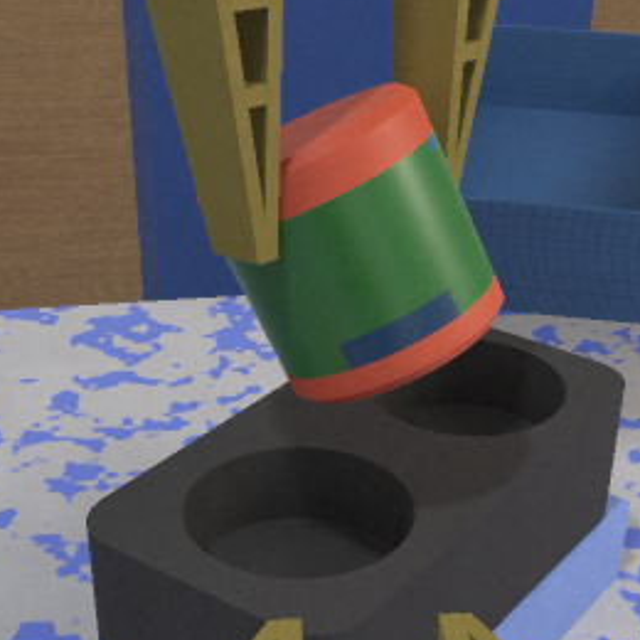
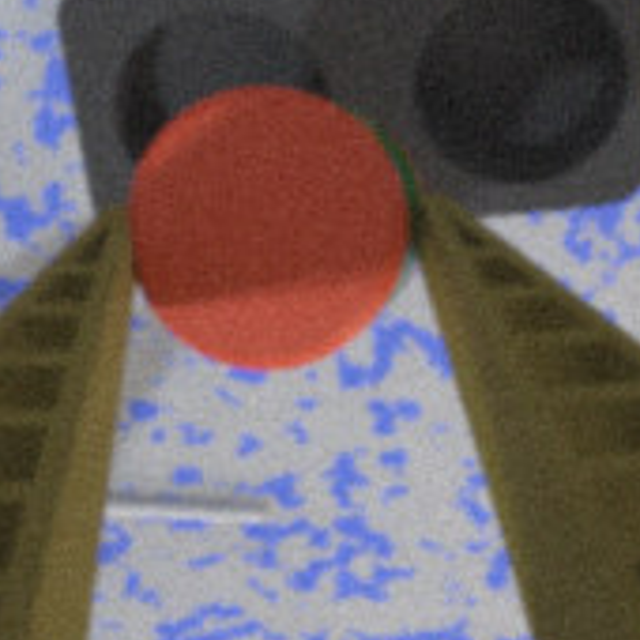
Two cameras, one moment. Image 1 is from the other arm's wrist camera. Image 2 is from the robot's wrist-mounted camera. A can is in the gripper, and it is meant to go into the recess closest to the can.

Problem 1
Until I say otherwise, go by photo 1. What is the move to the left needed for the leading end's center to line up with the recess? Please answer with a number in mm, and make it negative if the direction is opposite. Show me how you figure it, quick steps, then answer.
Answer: Leading end at [401, 349], recess at [299, 508]
Gap along the axis ≈ 30.2 mm
Pushed straight in, it lands at [394, 485]
Its miss has a component of 95.1 px to the right
Scale that way ≈ 5.1 px/mm
Offset = 95.1 / 5.1 = 18.6 mm
=> 18.6
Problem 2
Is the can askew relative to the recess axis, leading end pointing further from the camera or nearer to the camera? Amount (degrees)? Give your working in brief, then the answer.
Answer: If it were straight, the can would be seen about 63° from end-on
It's seen about 73° from end-on
Its rear end leans 73 - 63 = 10° further from the camera, so its leading end points nearer to the camera
=> 10 deg nearer
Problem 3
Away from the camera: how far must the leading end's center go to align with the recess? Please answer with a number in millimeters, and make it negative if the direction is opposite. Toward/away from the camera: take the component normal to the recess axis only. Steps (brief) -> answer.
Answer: Photo 1: leading end at [401, 349], recess at [299, 508]
Photo 2: leading end at [312, 218], recess at [221, 112]
Let g be the gap along the axis, d the offset away from photo 1's camera, and s the offset to the right in photo 1
s ≈ 18.6 mm
In photo 1 it looks 29.6 mm out along the axis: 0.83 g + 0.56 d - 0.02 s = 29.6
In photo 2 it looks 15.6 mm out along the axis: 0.39 g - 0.74 d + 0.55 s = 15.6
Solving: g = 30.3 mm, d = 8.7 mm
=> -8.7
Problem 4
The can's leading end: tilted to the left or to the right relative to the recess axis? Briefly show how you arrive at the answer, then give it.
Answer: Leading end at [401, 349]
30 mm back along its center line: [332, 203]
If it were straight, that would be at [408, 195]
The difference has a component of 75.0 px to the left
At about 5.68 px/mm, that's 75.0 / 5.68 = 13.2 mm
Its rear end leans asin(13.2 / 30) = 26° that way, so its leading end points to the right
=> Right
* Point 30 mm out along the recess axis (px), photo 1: [299, 371]
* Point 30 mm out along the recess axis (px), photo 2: [208, 176]
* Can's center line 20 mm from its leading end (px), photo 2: [290, 223]
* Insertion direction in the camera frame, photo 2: [0.05, -0.38, 0.92]
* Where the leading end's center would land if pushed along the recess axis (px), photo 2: [314, 150]
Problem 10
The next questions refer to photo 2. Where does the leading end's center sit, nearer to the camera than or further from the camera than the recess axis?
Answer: Further
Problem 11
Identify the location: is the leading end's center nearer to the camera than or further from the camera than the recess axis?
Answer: Further
